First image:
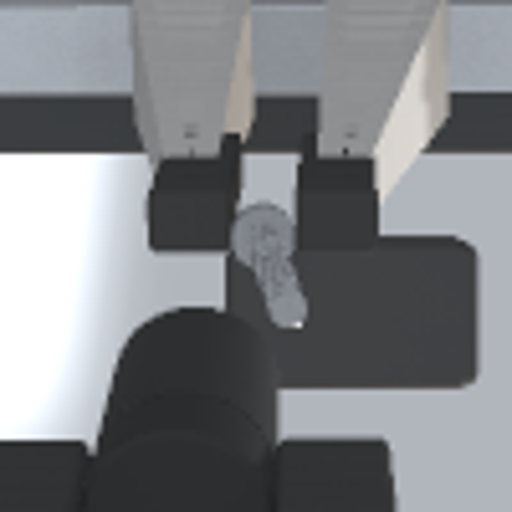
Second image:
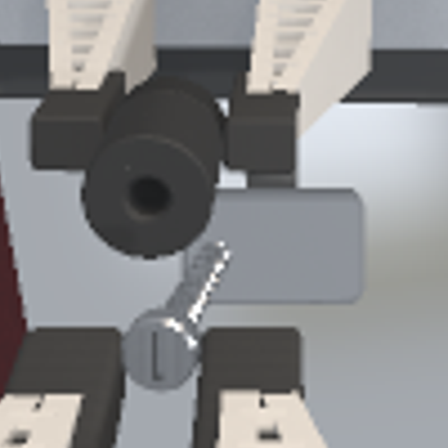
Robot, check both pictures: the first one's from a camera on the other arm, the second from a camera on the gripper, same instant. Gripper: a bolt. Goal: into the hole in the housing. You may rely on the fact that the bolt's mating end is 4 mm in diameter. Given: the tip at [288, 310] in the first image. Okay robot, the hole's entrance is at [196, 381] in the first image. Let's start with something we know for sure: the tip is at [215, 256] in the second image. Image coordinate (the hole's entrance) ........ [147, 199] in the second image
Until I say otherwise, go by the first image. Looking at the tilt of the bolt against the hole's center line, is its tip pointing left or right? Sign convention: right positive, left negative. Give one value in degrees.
6.2
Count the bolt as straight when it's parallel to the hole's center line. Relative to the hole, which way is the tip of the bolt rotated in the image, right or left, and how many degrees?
Right, 6.2 degrees
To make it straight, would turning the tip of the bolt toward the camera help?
No
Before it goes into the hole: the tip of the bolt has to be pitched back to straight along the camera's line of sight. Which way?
Away from the lens
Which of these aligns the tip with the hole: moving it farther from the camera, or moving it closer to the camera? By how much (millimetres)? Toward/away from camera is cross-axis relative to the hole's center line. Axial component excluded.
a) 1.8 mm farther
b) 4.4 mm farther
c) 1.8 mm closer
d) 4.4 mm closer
b
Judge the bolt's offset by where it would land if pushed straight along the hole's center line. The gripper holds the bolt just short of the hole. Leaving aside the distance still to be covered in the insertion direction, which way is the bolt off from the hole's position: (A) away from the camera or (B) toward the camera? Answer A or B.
B
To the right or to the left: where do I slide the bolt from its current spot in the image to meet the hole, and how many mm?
To the left, 8.5 mm
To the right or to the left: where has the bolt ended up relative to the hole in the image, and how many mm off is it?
To the right, 8.5 mm
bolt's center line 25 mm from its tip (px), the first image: [264, 242]
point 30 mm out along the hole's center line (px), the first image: [212, 270]
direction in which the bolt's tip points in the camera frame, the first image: [0.12, 0.23, -0.97]
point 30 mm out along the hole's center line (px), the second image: [111, 304]
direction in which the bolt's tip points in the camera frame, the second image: [0.09, -0.22, 0.97]
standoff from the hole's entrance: 8.9 mm
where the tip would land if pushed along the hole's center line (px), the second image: [220, 227]
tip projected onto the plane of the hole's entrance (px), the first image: [287, 345]
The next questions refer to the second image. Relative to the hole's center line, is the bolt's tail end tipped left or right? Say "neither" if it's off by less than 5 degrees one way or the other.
left
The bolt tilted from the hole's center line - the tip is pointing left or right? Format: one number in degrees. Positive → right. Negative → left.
7.3
